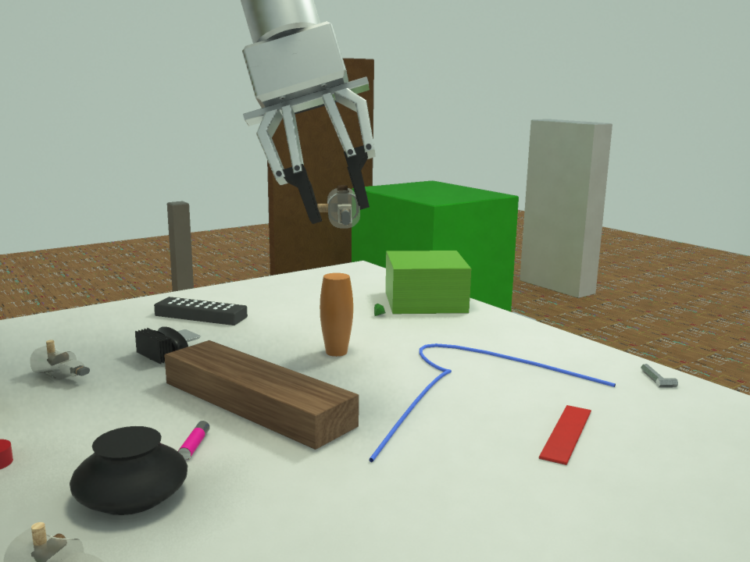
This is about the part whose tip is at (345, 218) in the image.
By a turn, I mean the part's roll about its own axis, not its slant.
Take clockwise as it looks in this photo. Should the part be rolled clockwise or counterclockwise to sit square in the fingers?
Counterclockwise

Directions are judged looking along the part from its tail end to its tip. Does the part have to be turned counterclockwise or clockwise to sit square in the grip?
Clockwise

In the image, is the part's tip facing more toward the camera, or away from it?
Toward

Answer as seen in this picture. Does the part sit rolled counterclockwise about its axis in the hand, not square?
No
